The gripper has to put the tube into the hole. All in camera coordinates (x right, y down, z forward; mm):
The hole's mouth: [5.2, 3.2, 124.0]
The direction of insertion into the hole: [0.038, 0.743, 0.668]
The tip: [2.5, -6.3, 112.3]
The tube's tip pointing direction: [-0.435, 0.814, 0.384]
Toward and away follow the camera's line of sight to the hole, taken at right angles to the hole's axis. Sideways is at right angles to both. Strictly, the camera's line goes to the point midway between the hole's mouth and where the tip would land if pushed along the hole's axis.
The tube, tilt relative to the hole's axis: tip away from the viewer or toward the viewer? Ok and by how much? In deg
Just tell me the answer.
17° toward
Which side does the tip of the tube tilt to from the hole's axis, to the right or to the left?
left
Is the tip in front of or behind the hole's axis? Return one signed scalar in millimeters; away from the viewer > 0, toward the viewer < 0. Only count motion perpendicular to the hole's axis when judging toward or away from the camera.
-2.4
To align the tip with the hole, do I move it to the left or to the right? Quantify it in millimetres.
2.1 mm right
